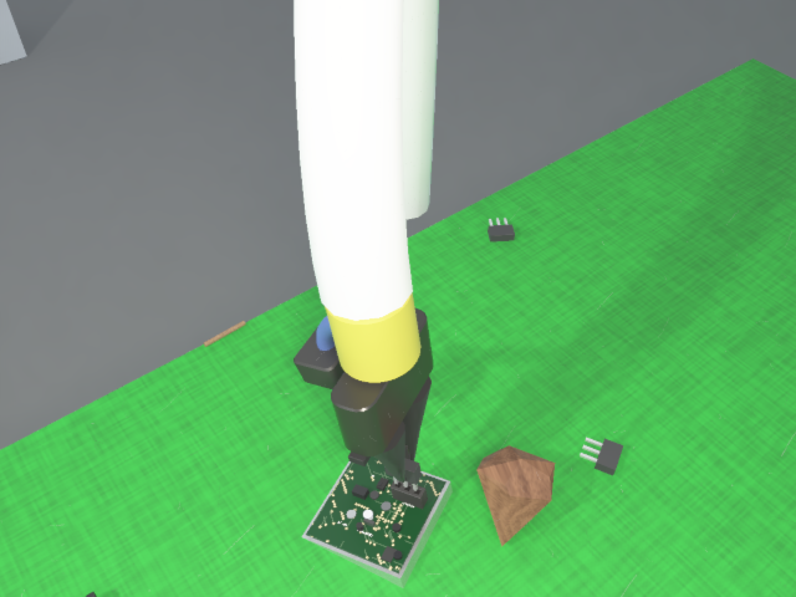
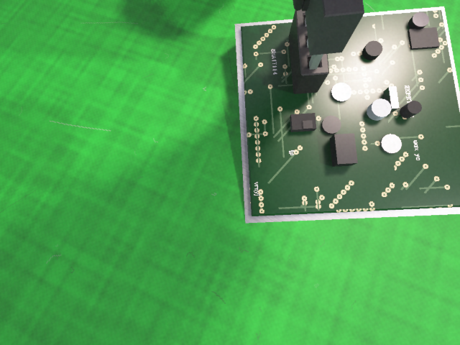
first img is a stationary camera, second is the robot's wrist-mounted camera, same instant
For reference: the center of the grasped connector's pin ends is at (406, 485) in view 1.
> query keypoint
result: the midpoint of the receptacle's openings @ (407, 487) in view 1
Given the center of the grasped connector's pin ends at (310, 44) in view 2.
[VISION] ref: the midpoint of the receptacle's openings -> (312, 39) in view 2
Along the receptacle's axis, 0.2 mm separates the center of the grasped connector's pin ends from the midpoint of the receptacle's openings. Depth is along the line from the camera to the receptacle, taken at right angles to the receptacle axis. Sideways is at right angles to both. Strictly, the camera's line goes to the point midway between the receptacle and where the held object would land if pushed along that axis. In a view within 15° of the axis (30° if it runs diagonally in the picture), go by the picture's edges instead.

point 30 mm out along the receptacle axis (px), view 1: (402, 464)
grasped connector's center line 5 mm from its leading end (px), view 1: (405, 481)
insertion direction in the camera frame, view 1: [0.14, 0.73, 0.68]
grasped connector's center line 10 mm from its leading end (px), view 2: (317, 24)
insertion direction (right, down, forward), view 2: [0.06, 0.14, 0.99]
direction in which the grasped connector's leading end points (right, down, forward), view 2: [0.08, 0.14, 0.99]
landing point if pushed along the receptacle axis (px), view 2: (310, 44)
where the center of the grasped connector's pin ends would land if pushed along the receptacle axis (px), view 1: (406, 486)
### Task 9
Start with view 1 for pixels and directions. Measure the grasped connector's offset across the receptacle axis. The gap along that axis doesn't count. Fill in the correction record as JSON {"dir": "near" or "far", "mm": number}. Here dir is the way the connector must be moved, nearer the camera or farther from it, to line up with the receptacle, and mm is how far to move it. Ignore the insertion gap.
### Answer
{"dir": "near", "mm": 1.7}
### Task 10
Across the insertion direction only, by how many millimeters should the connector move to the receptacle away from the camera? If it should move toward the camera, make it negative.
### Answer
-1.7 mm
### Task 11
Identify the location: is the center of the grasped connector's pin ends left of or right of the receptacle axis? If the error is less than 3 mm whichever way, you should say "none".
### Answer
none
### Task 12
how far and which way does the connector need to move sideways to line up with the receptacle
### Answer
1.0 mm right
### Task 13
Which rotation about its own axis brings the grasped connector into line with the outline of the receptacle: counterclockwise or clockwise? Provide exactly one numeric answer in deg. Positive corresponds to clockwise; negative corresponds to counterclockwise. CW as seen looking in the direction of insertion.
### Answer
0
